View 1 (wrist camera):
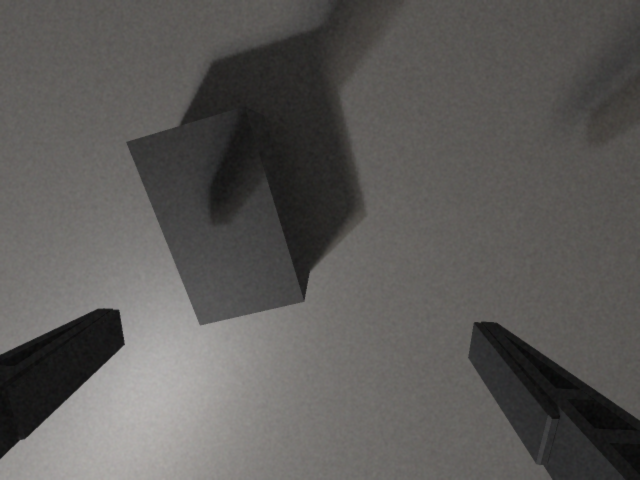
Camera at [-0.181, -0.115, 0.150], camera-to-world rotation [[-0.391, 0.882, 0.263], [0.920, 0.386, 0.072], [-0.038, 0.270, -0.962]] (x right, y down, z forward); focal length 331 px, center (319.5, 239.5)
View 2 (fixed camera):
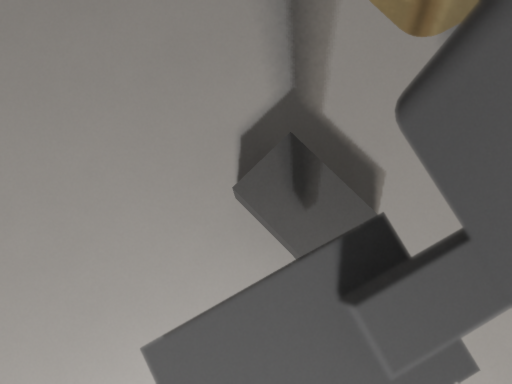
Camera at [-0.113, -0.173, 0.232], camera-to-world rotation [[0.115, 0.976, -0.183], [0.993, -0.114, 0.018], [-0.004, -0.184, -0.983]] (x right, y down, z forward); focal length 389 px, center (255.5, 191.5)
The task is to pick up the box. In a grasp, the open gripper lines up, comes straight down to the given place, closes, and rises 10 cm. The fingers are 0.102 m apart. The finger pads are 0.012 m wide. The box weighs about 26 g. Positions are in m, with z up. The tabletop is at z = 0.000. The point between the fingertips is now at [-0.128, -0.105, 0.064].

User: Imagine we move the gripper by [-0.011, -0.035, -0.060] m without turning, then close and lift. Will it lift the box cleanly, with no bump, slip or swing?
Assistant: Yes.

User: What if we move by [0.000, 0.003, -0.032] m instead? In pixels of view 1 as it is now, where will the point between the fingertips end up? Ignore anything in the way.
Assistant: [309, 291]
